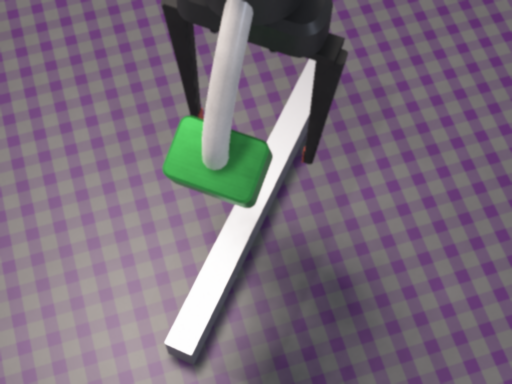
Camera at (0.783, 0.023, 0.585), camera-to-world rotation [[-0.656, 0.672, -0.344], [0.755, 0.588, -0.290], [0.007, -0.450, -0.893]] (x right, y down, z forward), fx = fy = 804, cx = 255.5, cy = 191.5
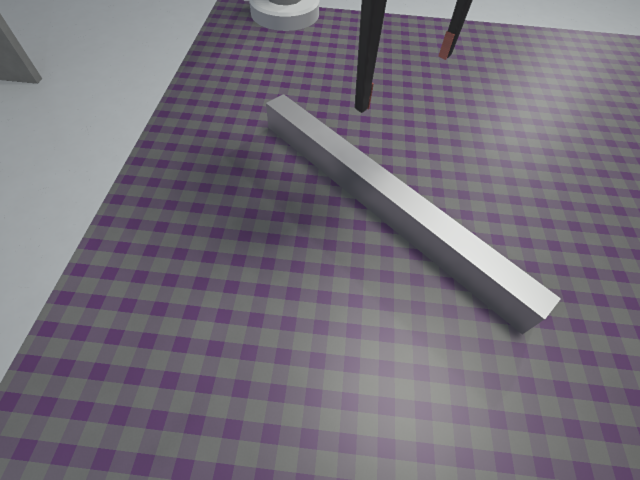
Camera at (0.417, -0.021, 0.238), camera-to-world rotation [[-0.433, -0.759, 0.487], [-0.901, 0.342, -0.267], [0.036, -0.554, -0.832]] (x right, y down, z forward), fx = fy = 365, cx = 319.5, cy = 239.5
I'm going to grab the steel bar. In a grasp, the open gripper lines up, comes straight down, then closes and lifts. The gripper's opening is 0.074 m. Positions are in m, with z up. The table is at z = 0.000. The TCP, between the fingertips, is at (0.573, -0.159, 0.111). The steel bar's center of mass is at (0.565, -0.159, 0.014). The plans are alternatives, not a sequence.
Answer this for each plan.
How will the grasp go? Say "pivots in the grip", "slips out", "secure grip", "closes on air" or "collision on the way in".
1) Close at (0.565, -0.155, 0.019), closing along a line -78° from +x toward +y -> secure grip
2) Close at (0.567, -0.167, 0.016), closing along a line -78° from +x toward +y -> secure grip
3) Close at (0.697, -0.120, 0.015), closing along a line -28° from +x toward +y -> slips out
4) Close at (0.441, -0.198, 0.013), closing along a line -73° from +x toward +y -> pivots in the grip
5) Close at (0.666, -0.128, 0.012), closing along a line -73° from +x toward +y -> pivots in the grip
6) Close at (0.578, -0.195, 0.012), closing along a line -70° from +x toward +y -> collision on the way in
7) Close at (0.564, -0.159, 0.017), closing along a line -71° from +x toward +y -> secure grip
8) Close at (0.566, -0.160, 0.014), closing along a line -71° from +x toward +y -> secure grip
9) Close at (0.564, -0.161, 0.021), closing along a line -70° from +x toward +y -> secure grip
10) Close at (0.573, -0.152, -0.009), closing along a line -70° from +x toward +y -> collision on the way in
